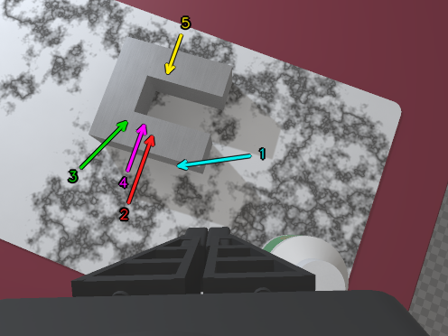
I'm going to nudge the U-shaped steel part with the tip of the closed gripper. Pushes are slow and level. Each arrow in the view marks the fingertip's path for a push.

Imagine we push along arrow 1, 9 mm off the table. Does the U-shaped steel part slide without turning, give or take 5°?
No.
